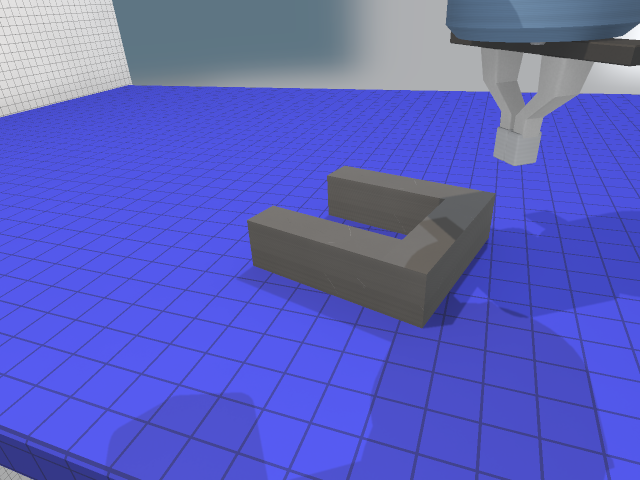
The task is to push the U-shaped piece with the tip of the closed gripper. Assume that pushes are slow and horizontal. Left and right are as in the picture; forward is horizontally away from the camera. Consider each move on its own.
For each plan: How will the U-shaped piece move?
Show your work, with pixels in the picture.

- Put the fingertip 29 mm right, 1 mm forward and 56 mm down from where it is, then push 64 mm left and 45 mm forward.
Center of mass: (388, 232)
Path: (550, 258) to (413, 225)
Looking along the push, its line passes 27 mm right of the center of mass.
Pushing on the right turns it counterclockwise.
Answer: It slides, and turns counterclockwise by about 30° (seen from above).

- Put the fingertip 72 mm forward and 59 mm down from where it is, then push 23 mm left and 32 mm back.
Center of mass: (388, 232)
Path: (457, 209) to (435, 233)
Looking along the push, its line passes 17 mm left of the center of mass.
Pushing on the left turns it clockwise.
Answer: It slides, and turns clockwise by about 15° (seen from above).
